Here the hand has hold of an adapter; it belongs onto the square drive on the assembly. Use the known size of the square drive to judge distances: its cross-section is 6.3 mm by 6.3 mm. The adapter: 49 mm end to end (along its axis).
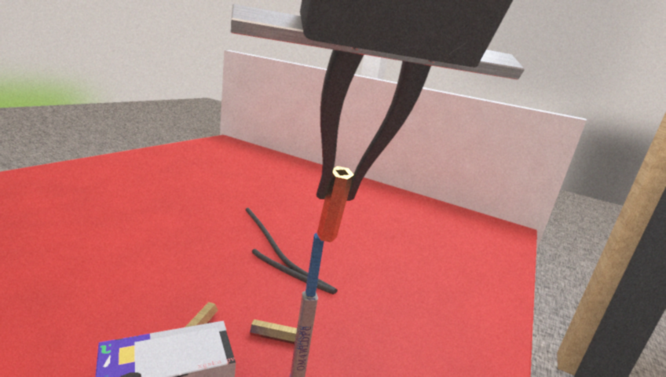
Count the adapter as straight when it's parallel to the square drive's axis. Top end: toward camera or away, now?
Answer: toward
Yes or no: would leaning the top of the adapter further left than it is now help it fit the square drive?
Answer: yes
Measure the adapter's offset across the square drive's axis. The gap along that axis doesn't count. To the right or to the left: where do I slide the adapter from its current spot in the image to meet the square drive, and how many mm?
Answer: To the left, 5 mm
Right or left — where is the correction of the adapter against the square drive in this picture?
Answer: Left
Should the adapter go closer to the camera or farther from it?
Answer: Farther
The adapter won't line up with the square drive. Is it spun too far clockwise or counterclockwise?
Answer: It's spun 15° too far counterclockwise.
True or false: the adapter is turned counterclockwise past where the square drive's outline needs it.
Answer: True
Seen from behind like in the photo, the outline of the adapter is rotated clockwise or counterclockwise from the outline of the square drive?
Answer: counterclockwise
